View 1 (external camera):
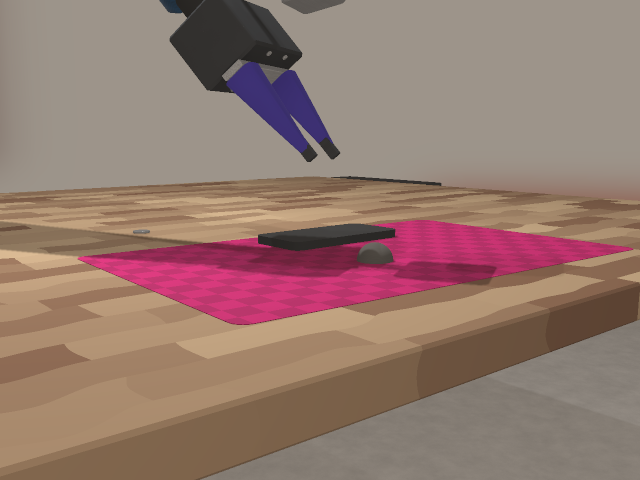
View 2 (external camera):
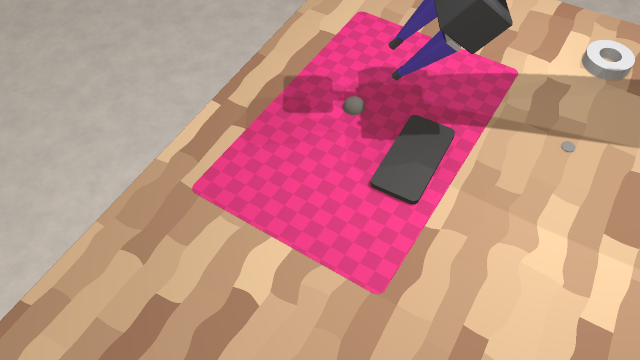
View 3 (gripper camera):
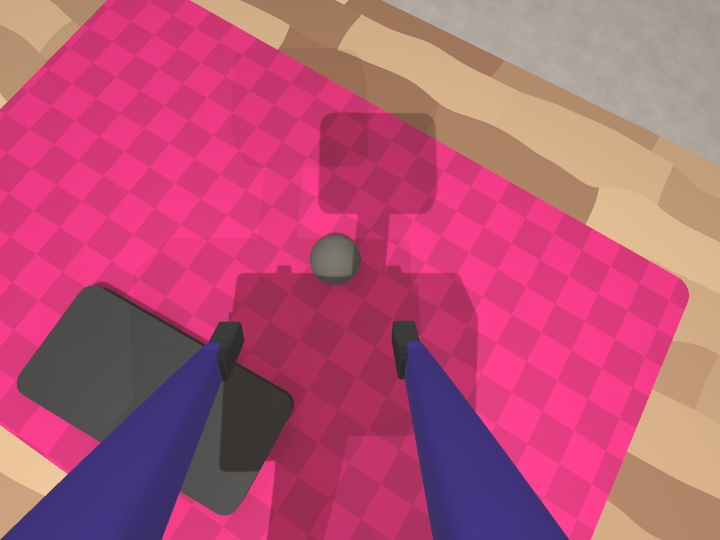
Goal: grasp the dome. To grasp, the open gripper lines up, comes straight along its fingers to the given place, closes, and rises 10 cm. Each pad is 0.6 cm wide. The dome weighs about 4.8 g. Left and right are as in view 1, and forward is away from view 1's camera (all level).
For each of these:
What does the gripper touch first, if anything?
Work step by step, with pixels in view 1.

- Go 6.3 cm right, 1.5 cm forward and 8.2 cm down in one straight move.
Path of the gripper's tip: [324, 157] to [394, 247]
Height above the table: 8.7 cm to 0.5 cm
After 8.9 cm, a finger hits the dome at [371, 243].
Answer: The dome
